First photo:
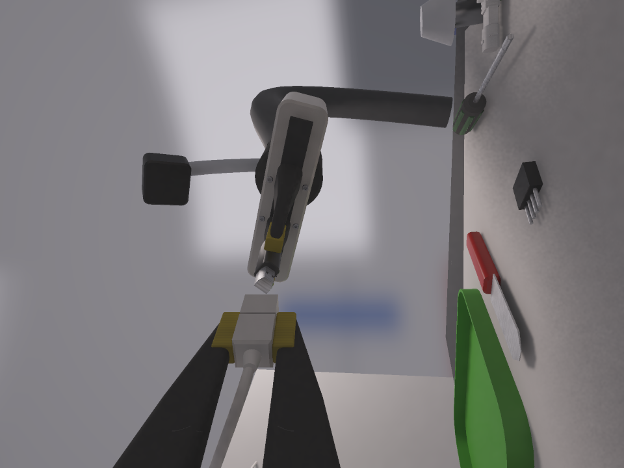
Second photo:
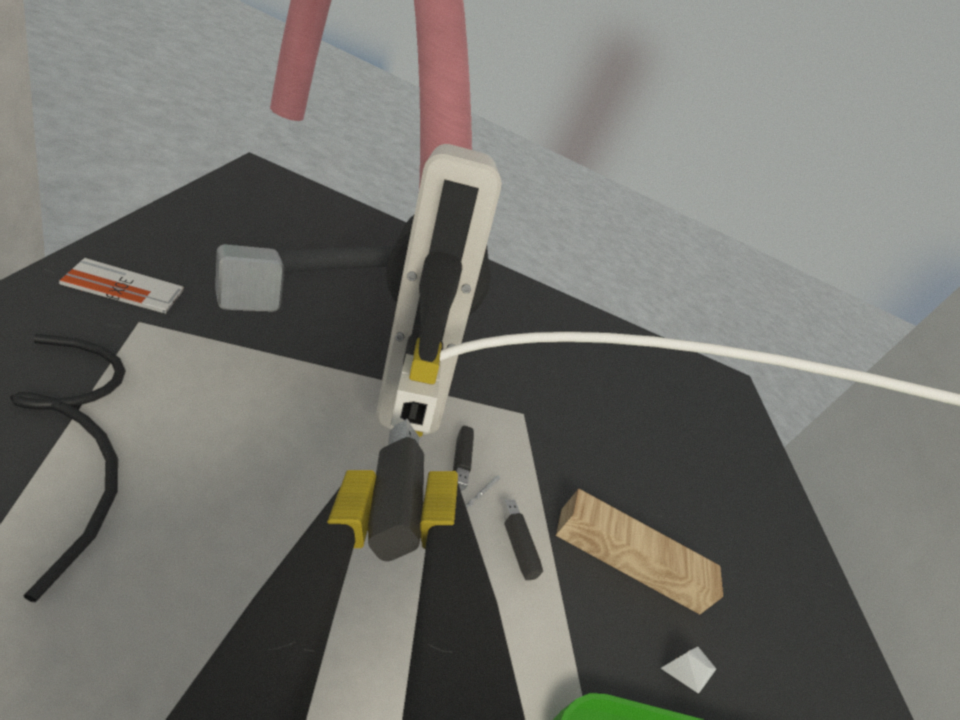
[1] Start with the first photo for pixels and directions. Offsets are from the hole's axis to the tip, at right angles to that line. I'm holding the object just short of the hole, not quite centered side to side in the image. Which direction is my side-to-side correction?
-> Rightward.
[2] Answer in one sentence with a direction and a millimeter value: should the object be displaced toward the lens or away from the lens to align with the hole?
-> It should be displaced 2 mm away from the lens.
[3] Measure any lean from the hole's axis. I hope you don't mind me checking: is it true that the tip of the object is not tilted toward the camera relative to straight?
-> No
